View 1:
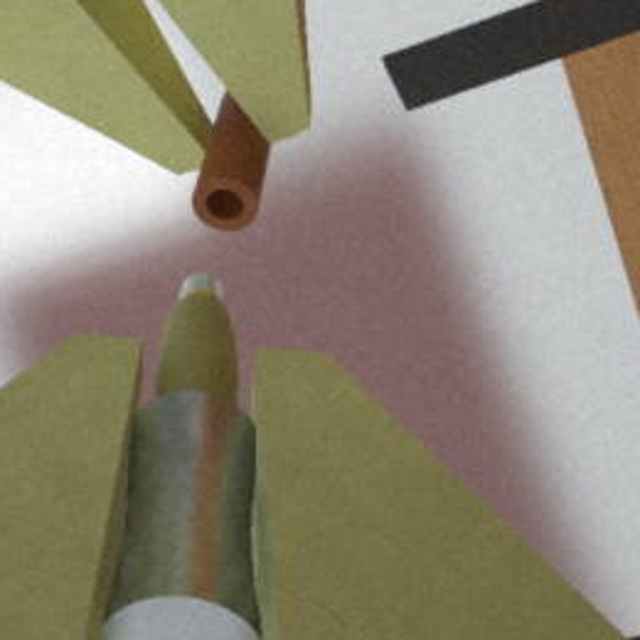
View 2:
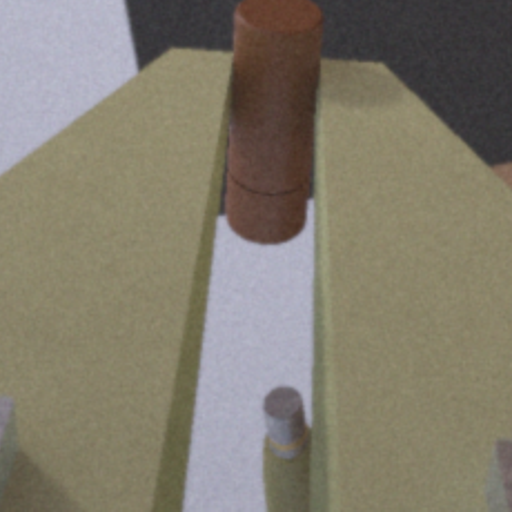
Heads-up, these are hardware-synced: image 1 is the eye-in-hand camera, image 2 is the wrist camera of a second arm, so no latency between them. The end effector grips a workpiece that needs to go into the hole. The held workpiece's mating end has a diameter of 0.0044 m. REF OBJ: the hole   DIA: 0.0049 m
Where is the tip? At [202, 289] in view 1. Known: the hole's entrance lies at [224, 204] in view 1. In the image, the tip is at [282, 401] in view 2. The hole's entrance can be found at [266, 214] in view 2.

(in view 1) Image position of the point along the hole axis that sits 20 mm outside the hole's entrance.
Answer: [196, 314]
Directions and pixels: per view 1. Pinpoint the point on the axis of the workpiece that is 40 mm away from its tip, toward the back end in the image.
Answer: [183, 612]
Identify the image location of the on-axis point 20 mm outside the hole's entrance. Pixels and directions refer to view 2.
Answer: [256, 361]
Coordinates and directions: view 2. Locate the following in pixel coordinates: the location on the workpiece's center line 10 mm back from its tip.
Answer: [295, 477]
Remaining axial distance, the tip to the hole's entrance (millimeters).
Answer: 21 mm
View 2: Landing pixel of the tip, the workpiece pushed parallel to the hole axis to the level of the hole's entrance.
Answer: [294, 243]
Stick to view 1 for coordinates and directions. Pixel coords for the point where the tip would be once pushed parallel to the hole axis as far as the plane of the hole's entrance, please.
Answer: [231, 175]
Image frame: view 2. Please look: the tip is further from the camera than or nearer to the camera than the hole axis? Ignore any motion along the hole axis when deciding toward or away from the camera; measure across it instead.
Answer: nearer
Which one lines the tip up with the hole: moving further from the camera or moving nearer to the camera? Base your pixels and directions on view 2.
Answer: further
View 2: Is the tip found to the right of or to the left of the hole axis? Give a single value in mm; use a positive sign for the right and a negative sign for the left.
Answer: 3
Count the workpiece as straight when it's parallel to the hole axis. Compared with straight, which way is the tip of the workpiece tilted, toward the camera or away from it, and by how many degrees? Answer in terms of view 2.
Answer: Away from the camera, 5°
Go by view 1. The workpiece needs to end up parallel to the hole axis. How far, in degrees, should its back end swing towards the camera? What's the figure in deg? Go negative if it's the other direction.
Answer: -12
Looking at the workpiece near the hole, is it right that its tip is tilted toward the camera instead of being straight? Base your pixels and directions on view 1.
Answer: No
